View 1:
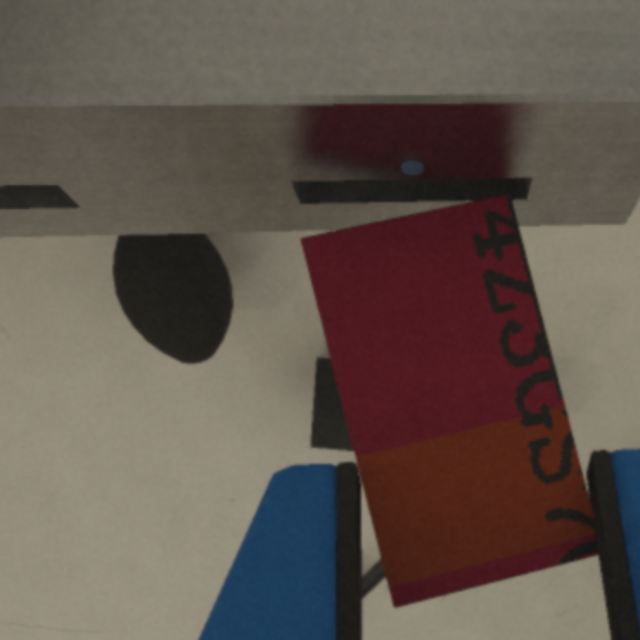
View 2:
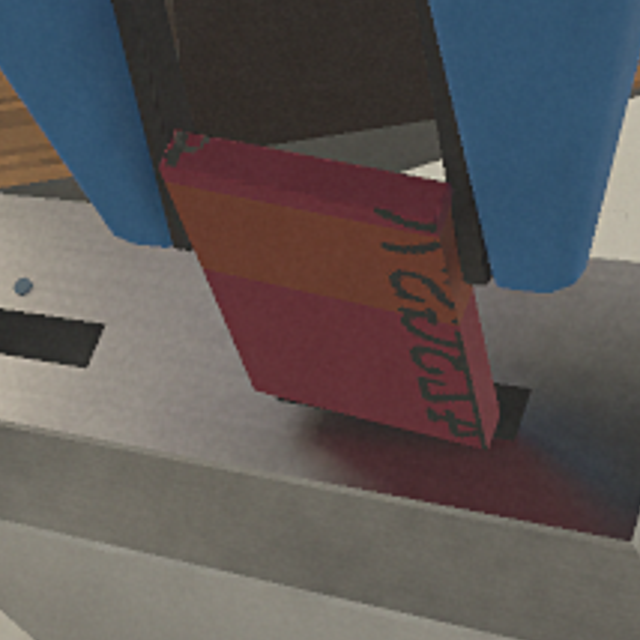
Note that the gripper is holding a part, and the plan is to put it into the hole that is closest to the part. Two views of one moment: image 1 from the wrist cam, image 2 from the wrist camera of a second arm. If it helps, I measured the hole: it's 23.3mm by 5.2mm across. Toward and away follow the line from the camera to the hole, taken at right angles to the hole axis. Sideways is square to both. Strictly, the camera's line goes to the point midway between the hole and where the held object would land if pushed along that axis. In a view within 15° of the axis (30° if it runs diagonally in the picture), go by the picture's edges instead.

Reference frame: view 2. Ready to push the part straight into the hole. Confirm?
No. Swing the part's rear end 8 degrees left and 8 degrees away from the camera, pivoting on its tip. Shift the part 2.3 mm right and 0.8 mm away from the camera. Then push it straight in.
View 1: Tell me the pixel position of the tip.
(406, 221)
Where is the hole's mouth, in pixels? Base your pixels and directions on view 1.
(414, 190)
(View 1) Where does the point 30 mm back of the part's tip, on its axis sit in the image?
(479, 504)
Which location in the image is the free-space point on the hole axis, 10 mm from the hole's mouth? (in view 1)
(419, 289)
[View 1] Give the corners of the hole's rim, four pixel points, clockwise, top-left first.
(290, 181), (532, 177), (526, 199), (299, 204)
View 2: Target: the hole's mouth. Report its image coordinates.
(399, 394)
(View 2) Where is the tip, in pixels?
(374, 403)
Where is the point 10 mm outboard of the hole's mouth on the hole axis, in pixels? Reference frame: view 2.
(362, 339)
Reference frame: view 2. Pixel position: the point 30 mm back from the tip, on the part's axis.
(318, 229)
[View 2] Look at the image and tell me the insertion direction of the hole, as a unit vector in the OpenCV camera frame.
[0.47, 0.54, 0.70]
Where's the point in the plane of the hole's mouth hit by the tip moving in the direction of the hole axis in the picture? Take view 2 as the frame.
(382, 414)
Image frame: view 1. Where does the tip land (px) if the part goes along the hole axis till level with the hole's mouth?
(405, 200)
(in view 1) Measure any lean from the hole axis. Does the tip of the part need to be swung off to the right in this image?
Yes.
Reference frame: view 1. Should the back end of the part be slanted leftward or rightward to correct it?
It should be slanted leftward.
